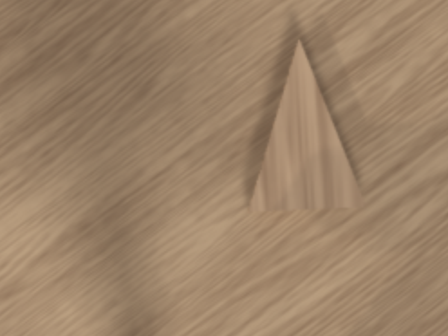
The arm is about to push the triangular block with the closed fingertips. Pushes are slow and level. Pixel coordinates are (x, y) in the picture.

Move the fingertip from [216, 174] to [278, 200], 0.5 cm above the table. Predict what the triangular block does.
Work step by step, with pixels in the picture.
In the picture, it goes mostly right.
The center of mass is at [303, 152].
The push's line passes below the center of mass.
Pushing right, below the center of mass, turns it counterclockwise.
Answer: It slides, and turns counterclockwise by about 20° (seen from above).
